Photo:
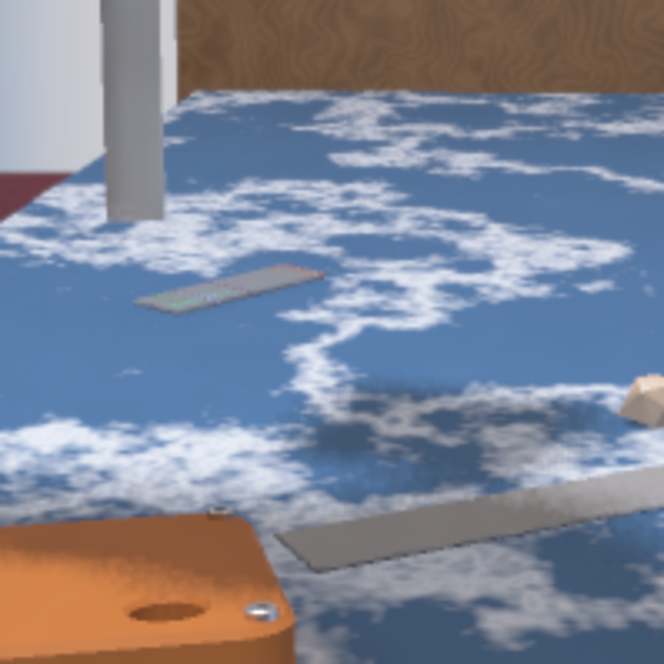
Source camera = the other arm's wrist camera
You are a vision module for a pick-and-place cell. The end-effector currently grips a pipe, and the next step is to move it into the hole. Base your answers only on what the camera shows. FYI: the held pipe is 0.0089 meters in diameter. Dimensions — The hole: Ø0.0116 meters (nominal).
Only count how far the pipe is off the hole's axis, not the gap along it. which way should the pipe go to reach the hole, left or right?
right

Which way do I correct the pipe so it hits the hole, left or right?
right
